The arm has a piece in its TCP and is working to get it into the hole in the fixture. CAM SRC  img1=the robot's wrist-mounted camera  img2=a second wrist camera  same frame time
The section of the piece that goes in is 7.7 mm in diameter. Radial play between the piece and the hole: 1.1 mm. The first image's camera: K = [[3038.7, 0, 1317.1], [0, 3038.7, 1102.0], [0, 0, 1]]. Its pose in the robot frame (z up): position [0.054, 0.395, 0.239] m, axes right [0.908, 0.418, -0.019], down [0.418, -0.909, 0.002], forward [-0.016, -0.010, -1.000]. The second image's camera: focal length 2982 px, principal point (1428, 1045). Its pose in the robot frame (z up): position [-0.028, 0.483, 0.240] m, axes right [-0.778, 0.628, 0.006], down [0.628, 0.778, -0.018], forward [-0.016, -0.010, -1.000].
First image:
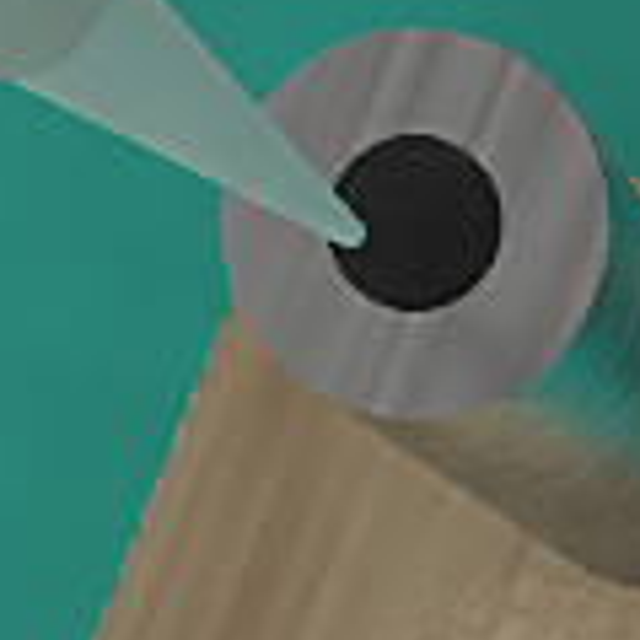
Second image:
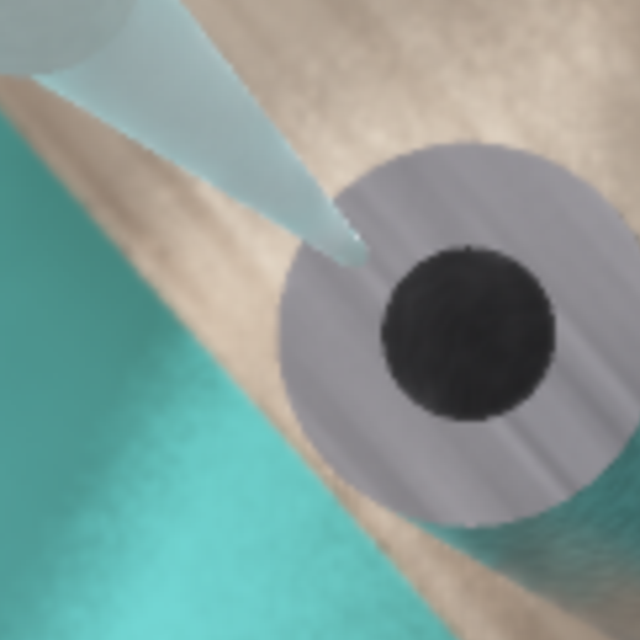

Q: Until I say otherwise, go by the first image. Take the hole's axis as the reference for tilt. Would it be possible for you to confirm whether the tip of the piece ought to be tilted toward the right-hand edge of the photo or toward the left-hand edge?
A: It ought to be tilted toward the left-hand edge.
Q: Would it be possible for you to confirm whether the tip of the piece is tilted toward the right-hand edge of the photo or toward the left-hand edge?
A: It is tilted toward the right-hand edge.
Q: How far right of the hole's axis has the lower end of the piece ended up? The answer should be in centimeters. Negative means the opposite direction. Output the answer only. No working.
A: 0.0
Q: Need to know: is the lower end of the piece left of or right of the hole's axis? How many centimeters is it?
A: 0.0 cm
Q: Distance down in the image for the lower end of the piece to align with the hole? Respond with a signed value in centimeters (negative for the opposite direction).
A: -0.3
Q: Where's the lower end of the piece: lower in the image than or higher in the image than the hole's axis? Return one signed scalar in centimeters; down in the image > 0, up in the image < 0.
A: 0.3
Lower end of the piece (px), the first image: (350, 233)
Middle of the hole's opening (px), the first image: (414, 223)
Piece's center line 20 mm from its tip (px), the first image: (189, 109)
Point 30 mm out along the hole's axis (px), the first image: (204, 32)
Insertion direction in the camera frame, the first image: [0.02, 0.00, 1.00]
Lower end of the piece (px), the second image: (353, 254)
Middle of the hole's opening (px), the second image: (468, 334)
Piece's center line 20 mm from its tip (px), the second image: (203, 119)
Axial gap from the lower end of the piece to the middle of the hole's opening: 1.0 cm
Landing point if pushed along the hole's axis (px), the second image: (416, 304)
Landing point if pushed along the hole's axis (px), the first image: (411, 284)
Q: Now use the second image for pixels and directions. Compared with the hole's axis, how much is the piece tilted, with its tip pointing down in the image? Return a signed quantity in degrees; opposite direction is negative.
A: 1
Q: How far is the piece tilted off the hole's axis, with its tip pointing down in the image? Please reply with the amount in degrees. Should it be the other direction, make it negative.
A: 1
